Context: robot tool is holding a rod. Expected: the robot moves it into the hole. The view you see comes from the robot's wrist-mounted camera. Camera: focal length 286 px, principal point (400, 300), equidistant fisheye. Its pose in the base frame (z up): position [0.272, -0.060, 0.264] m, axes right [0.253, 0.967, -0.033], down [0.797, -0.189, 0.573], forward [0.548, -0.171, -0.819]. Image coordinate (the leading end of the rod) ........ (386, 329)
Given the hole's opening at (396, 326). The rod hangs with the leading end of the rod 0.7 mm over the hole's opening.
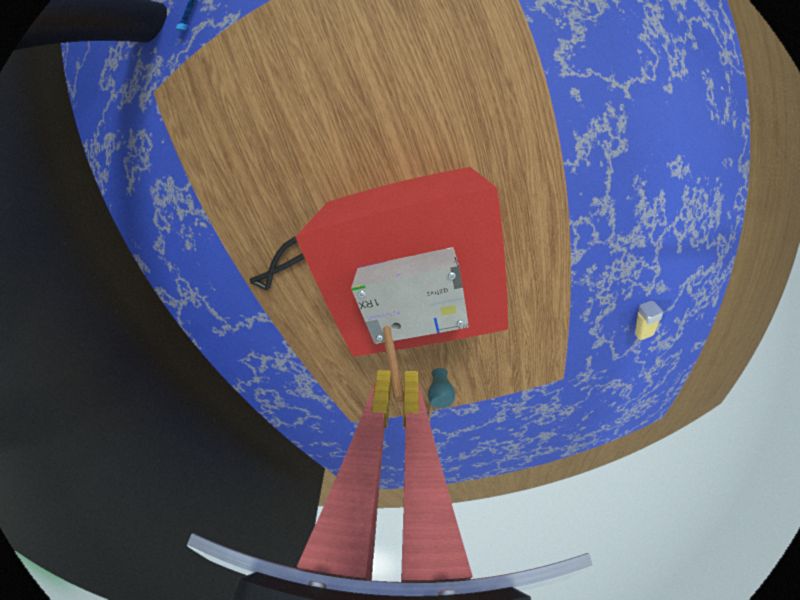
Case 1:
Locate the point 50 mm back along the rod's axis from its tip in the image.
(395, 380)
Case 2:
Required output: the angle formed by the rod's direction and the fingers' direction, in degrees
10 deg
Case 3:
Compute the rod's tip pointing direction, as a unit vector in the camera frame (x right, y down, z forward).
[-0.14, -0.47, 0.87]
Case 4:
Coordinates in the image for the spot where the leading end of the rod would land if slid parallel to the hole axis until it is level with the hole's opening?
(386, 328)
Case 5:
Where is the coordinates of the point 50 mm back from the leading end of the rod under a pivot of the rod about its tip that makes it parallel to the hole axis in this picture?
(380, 387)
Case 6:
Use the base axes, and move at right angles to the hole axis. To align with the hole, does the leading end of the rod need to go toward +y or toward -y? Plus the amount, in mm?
+y, 6.9 mm
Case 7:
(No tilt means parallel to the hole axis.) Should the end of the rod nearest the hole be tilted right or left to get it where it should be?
right
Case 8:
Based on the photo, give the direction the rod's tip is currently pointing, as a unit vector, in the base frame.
[0.07, -0.19, -0.98]
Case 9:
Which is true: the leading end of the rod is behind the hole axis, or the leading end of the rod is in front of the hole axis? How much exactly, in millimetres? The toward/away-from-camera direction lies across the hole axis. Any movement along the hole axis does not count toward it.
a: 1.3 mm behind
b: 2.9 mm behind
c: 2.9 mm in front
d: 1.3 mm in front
b
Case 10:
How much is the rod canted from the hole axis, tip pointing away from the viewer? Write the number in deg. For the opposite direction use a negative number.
8
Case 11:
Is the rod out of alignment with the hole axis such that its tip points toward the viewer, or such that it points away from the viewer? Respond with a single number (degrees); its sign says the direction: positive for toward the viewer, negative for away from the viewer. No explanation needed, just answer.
-8
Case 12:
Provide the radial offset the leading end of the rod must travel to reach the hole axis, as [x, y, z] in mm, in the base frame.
[-0.7, 6.9, 0.0]
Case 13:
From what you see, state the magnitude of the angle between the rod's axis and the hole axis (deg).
12 deg
